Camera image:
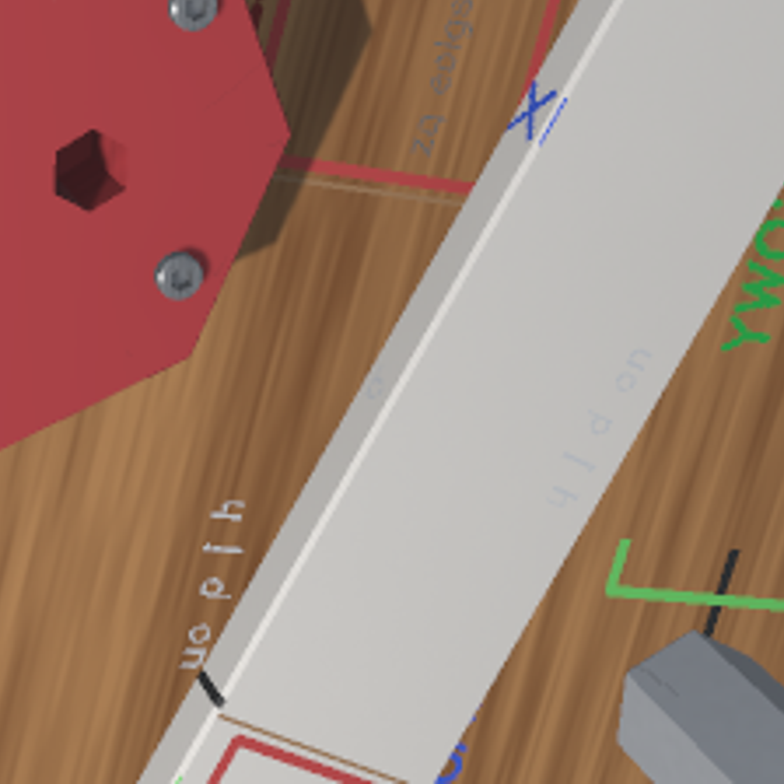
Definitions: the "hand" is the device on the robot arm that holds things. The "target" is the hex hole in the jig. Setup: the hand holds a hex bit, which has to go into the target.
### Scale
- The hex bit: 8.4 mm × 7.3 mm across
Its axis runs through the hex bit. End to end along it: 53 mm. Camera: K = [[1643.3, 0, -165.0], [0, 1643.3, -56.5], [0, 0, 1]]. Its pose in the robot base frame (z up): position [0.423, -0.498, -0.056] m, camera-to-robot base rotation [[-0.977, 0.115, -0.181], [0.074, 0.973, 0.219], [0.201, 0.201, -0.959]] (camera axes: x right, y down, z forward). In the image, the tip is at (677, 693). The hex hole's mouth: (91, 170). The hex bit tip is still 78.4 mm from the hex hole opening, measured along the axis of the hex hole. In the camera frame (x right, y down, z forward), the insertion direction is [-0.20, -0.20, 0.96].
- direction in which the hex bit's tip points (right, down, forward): [-0.18, -0.23, 0.96]
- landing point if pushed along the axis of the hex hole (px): (127, 186)
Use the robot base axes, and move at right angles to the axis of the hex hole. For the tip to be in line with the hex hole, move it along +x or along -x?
+x
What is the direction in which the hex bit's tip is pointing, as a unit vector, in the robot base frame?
[-0.03, -0.03, -1.00]
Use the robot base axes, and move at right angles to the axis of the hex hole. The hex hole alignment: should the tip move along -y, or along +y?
-y
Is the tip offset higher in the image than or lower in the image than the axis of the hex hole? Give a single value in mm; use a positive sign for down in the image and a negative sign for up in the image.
2.0
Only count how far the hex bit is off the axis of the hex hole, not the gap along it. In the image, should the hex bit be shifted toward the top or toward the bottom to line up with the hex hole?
Toward the top
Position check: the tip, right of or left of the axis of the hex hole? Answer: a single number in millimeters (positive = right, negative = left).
3.9
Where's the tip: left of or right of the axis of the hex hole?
right
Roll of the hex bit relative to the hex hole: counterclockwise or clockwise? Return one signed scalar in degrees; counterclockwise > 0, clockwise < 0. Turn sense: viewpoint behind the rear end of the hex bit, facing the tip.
1
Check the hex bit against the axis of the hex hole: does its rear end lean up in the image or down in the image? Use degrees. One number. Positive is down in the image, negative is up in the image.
2
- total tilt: 2°
